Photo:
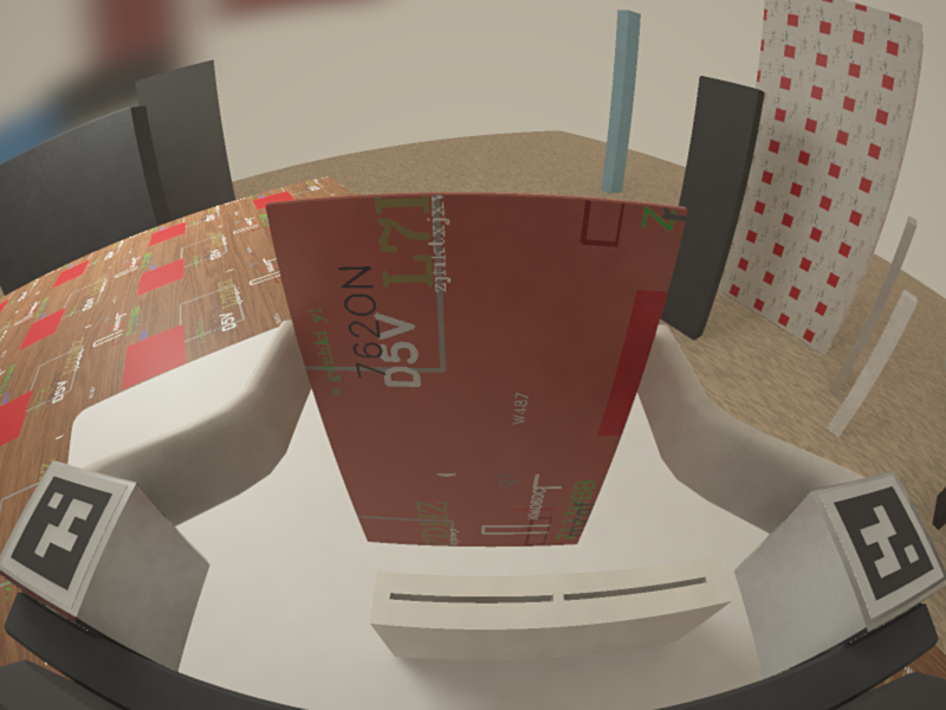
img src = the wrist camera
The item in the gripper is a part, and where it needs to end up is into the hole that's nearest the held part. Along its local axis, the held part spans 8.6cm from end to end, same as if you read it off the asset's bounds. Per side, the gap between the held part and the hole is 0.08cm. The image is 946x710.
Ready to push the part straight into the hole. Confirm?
Yes. It's lined up and straight, so guide it straight in.
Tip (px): (472, 545)
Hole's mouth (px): (471, 599)
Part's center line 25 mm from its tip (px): (473, 493)
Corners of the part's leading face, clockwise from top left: (373, 539), (571, 542), (572, 545), (372, 542)
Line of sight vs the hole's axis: 19°
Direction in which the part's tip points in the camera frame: [-0.01, 0.78, 0.62]
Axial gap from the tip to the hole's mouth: 43.2 mm
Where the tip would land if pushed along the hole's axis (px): (471, 599)
